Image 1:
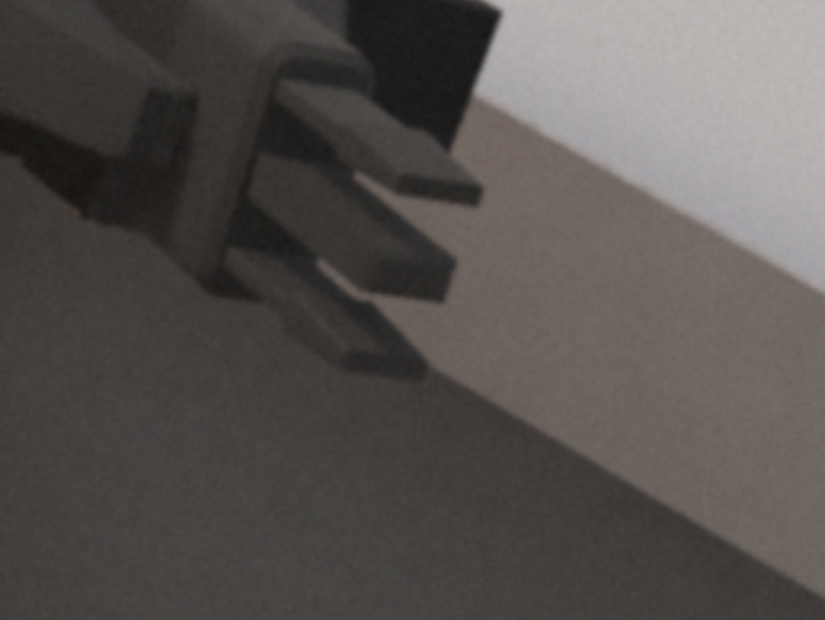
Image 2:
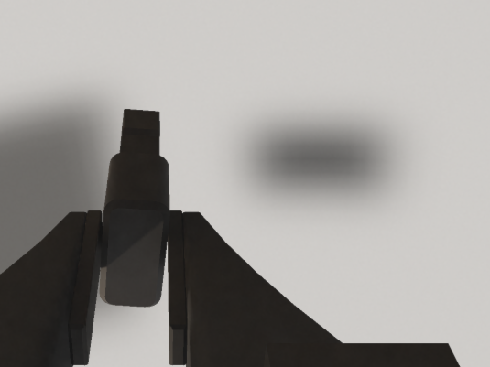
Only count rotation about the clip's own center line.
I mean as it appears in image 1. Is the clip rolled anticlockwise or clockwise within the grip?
anticlockwise
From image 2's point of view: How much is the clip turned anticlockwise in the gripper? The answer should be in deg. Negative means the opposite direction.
-5
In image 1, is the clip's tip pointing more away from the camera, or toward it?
toward
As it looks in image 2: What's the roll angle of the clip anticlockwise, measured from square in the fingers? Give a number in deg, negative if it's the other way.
-5
